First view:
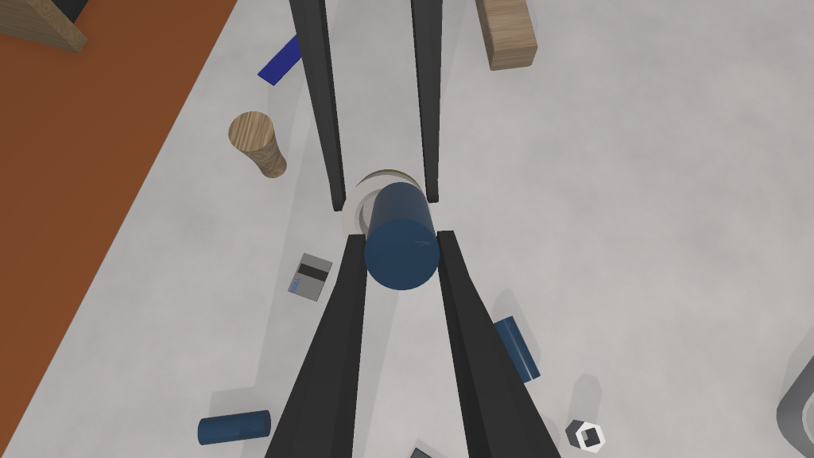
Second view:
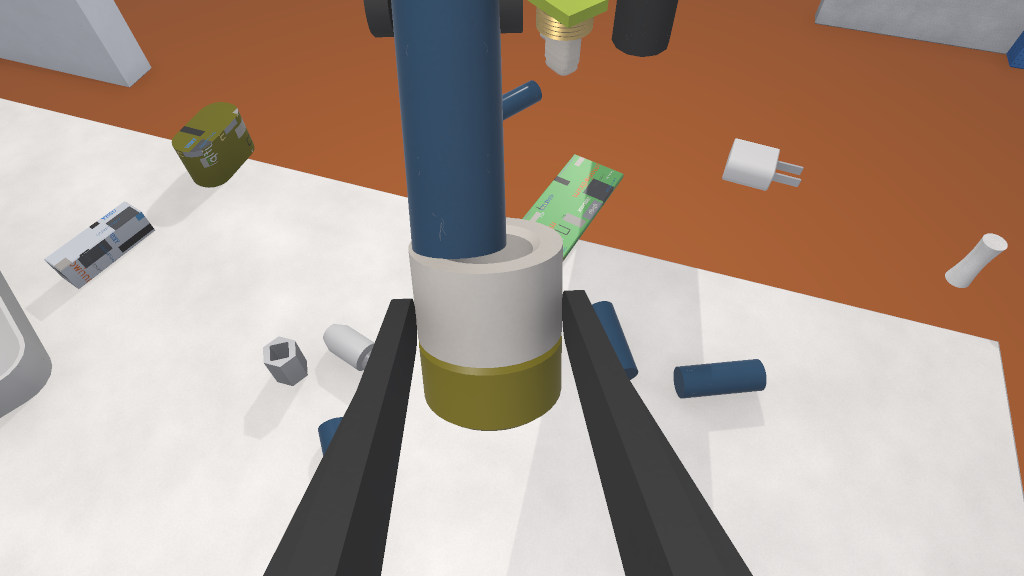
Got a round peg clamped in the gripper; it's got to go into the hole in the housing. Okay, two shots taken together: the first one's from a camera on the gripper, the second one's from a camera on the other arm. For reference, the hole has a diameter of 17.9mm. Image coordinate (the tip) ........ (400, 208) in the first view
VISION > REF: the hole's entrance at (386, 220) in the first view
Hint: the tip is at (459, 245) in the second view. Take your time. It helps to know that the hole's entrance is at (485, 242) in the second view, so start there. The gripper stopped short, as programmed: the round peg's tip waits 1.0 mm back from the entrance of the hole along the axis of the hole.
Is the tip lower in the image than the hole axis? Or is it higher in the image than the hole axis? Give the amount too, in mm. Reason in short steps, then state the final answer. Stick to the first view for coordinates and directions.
Tip at (400, 208), hole at (386, 220)
Gap along the axis ≈ 1.0 mm
Pushed straight in, it lands at (400, 208)
Its miss has a component of 12.1 px toward the top of the picture
Scale that way ≈ 3.09 px/mm
Offset = 12.1 / 3.09 = 3.9 mm
Final answer: 3.9 mm higher
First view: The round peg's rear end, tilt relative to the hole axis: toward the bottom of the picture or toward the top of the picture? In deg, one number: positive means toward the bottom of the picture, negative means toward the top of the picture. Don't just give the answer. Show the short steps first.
Tip at (400, 208)
30 mm back along its center line: (401, 236)
If it were straight, that would be at (401, 225)
The difference has a component of 11.9 px toward the bottom of the picture
At about 3.84 px/mm, that's 11.9 / 3.84 = 3.1 mm
Its rear end leans asin(3.1 / 30) = 6° that way, so its tip points toward the top of the picture
Final answer: 6
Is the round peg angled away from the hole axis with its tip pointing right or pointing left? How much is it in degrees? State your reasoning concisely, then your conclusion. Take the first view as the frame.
Tip at (400, 208)
30 mm back along its center line: (401, 236)
If it were straight, that would be at (401, 225)
The difference has a component of 0.0 px right
At about 3.91 px/mm, that's 0.0 / 3.91 = 0.0 mm
Its rear end leans asin(0.0 / 30) = 0° that way
Final answer: 0 degrees
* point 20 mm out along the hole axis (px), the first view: (384, 232)
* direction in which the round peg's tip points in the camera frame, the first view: [-0.01, -0.28, 0.96]
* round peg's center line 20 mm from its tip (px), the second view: (453, 132)
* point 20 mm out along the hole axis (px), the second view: (480, 135)
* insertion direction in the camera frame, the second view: [0.03, 0.90, 0.44]
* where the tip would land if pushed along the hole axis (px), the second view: (459, 250)
